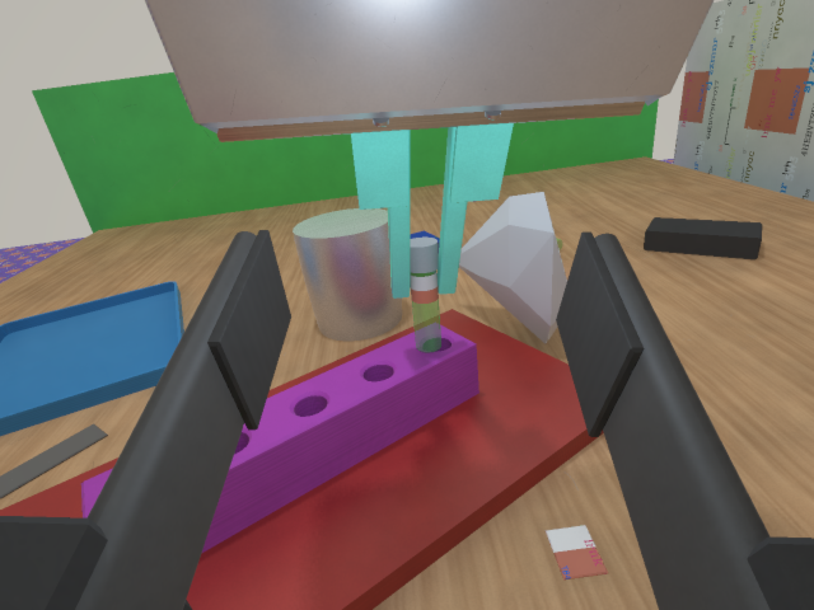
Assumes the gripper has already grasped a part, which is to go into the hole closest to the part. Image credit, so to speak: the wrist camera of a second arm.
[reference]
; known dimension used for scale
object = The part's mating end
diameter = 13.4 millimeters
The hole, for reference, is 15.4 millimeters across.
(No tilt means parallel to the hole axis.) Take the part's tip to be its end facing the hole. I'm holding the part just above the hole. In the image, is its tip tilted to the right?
No

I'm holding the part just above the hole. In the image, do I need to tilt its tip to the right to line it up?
Yes

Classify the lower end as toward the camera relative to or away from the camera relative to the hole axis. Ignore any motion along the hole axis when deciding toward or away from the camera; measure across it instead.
toward
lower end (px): (428, 347)
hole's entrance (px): (436, 342)
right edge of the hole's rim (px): (451, 340)
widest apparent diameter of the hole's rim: 29 px
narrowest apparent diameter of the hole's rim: 15 px
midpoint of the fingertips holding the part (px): (423, 288)
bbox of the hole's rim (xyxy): [422, 335, 451, 350]
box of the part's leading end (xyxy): [417, 341, 440, 353]
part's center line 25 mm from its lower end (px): (425, 303)
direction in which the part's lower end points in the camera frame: [0.09, 0.91, 0.41]
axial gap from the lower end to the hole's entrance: 1 mm
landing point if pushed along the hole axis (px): (429, 349)
